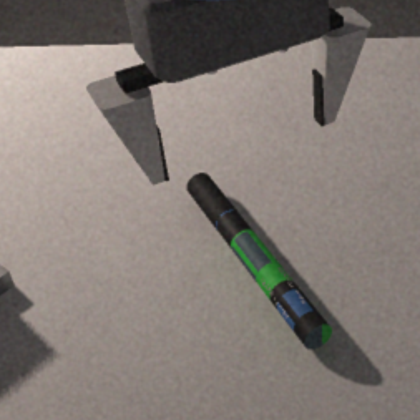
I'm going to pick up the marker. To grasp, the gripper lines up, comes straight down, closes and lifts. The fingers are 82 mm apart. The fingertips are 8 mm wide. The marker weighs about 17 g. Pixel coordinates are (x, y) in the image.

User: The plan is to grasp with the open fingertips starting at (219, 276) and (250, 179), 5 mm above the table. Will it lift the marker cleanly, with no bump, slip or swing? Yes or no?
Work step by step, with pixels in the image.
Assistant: Way in: clear.
The fingers overlap it by 11 mm from their tips.
Width at the pads: 35 mm
Once gripped, the pads press on it about 10° from head-on.
Weight: about 17 g
Center of mass: (252, 252), 25 mm horizontally from the middle of where it's gripped
The pads can hold that.
Answer: Yes
